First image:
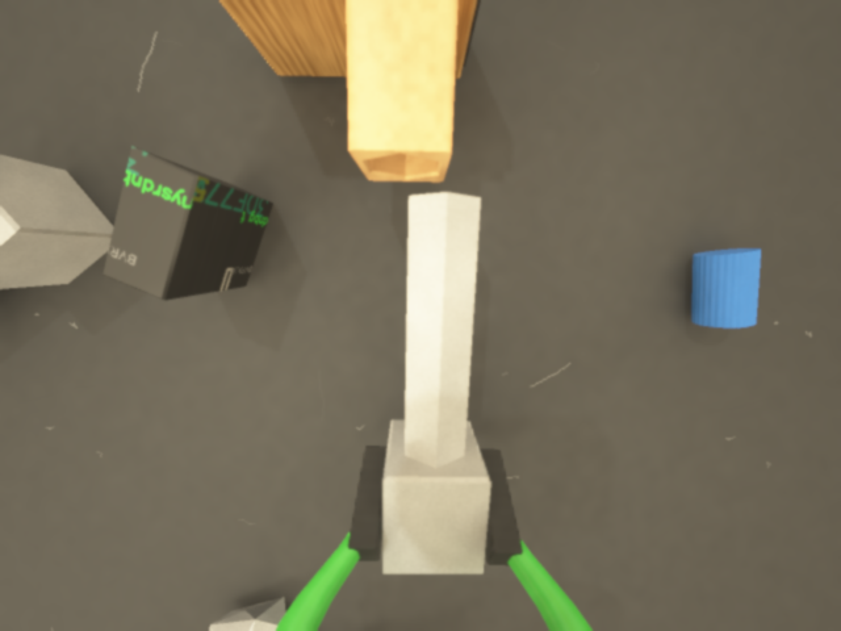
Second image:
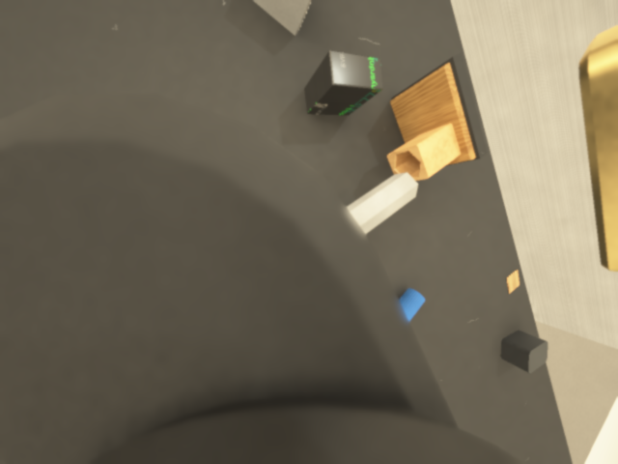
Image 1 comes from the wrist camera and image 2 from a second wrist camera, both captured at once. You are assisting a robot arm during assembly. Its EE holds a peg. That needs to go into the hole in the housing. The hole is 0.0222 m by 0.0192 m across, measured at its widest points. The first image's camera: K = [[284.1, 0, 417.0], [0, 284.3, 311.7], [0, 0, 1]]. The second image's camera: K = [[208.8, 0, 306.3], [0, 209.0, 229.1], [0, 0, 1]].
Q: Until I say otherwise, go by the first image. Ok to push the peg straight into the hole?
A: No. Shift the peg 11.4 mm left and 0.8 mm away from the camera. Then push it straight in.
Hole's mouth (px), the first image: (403, 168)
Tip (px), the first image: (442, 200)
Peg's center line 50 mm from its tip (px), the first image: (436, 367)
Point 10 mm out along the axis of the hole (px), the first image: (402, 205)
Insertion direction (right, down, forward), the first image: [0.02, -0.98, -0.19]
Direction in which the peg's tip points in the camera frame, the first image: [0.02, -0.98, -0.19]
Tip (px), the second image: (405, 185)
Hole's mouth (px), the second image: (406, 166)
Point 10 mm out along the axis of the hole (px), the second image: (397, 172)
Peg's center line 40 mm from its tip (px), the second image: (365, 213)
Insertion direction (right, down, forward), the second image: [0.80, -0.53, 0.28]
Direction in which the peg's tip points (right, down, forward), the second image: [0.80, -0.53, 0.28]
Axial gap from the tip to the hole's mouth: 8.5 mm
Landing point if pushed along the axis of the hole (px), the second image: (412, 180)
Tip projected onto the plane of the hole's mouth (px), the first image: (444, 168)
